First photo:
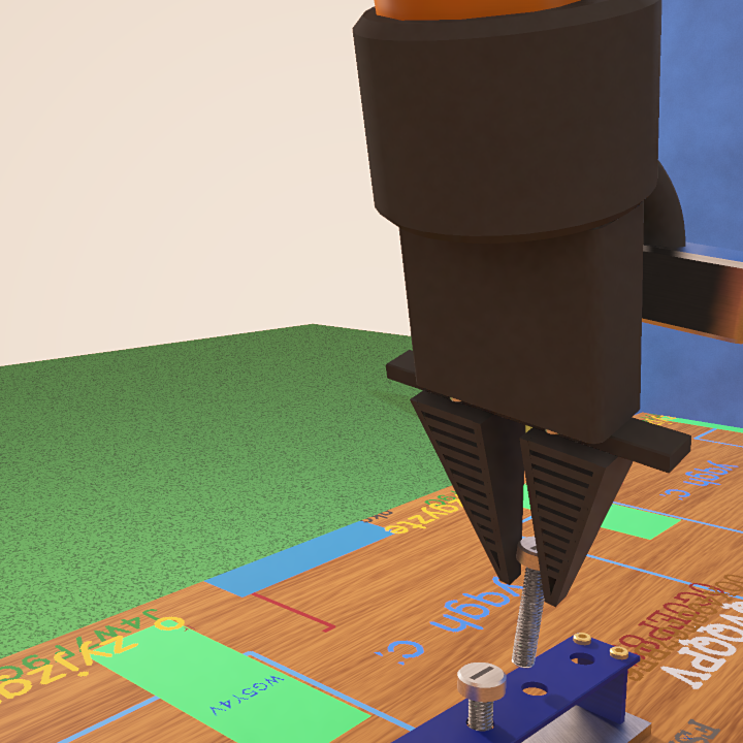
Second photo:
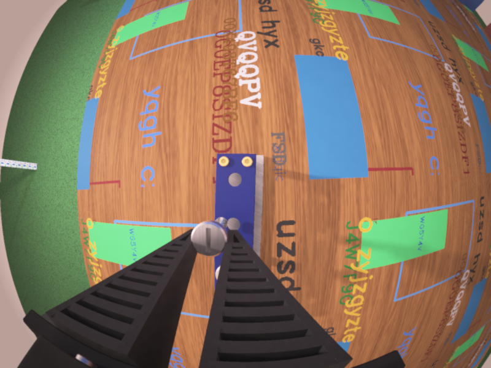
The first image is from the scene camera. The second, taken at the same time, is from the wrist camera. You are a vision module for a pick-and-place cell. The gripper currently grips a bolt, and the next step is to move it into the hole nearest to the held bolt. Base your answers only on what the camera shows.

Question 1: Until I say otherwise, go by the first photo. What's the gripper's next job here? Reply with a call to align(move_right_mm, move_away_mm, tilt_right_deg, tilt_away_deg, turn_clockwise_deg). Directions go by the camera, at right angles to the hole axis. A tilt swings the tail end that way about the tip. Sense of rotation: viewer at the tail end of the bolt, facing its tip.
align(4.4, -5.0, -6, 3, 0)
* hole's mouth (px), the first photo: [534, 688]
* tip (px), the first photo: [522, 662]
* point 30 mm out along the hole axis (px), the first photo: [538, 605]
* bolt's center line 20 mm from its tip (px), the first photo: [530, 610]
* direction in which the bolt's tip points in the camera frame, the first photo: [-0.10, 0.96, 0.26]
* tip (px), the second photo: [221, 223]
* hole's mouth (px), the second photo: [233, 224]
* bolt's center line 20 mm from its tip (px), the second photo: [216, 229]
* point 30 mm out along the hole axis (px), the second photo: [222, 234]
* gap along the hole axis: 6.6 mm
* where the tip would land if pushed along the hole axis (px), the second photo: [223, 221]
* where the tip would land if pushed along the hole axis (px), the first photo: [522, 680]
